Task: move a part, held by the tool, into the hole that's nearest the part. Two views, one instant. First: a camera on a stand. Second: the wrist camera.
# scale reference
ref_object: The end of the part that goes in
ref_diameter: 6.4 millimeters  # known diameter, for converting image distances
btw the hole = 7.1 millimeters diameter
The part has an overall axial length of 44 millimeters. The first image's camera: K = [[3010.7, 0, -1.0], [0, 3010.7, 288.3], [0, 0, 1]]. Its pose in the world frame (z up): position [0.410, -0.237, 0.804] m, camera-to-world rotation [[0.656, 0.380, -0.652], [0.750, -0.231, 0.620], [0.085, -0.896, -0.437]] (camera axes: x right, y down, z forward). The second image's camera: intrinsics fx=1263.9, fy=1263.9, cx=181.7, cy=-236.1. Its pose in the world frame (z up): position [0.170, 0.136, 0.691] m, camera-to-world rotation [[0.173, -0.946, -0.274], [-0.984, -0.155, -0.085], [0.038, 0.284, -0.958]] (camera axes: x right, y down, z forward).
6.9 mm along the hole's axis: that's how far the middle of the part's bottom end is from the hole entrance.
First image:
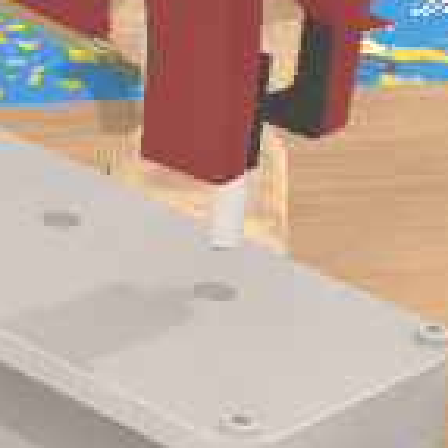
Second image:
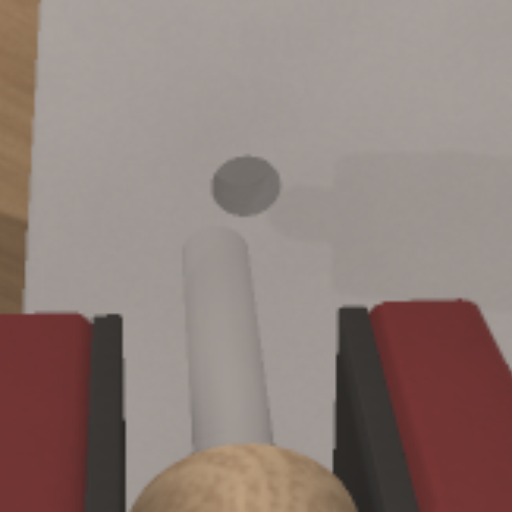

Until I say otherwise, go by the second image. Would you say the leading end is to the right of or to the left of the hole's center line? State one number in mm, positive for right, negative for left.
-4

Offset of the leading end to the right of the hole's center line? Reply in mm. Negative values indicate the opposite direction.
-4

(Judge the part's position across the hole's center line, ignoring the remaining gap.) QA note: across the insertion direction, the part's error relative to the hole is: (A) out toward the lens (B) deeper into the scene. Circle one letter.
B

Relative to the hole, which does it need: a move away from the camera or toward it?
toward

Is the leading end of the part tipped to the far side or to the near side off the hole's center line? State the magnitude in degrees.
0°

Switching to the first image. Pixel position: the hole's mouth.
(214, 291)

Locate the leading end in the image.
(221, 245)

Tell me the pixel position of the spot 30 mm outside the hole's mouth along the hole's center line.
(235, 131)

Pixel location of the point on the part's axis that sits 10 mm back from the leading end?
(228, 192)

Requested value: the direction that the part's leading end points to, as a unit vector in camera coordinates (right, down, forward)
[-0.09, 0.90, 0.44]

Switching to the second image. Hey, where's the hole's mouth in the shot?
(246, 186)

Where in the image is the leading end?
(214, 247)

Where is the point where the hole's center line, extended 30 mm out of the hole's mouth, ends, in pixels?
(278, 416)

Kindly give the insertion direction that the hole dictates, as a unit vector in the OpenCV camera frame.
[-0.04, -0.28, 0.96]

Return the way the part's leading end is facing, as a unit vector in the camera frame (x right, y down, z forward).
[-0.04, -0.28, 0.96]

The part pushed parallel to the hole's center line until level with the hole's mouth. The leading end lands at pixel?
(210, 203)

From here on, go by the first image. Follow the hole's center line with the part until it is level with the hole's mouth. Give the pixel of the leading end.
(217, 281)
